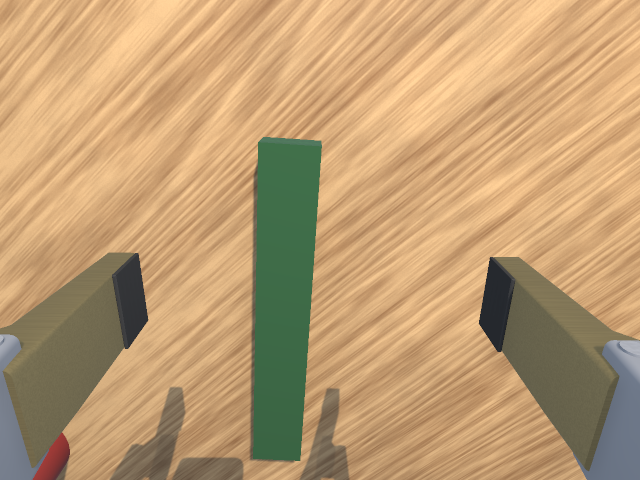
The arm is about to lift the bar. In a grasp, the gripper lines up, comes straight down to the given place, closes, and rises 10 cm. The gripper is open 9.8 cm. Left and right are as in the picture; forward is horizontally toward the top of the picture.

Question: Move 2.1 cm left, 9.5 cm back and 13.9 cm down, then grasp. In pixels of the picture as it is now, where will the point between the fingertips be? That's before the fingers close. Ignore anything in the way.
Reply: (284, 320)

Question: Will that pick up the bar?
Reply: Yes.
